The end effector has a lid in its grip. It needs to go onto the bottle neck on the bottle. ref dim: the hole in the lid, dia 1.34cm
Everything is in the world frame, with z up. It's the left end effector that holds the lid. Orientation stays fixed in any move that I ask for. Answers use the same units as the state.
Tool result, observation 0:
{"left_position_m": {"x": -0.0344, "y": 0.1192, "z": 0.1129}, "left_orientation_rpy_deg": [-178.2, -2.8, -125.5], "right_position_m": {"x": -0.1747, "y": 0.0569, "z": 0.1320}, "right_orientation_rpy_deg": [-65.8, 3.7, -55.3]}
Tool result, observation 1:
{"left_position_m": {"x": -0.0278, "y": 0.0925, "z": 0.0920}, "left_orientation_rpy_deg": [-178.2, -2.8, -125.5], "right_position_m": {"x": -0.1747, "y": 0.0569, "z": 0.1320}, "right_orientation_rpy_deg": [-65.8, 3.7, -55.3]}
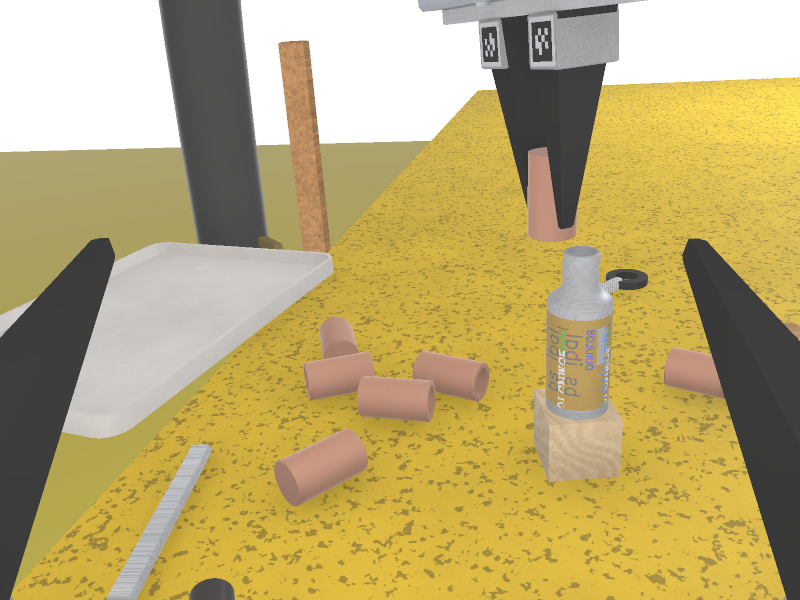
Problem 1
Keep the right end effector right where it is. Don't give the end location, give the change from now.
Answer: {"x": 0.0000, "y": 0.0000, "z": 0.0000}
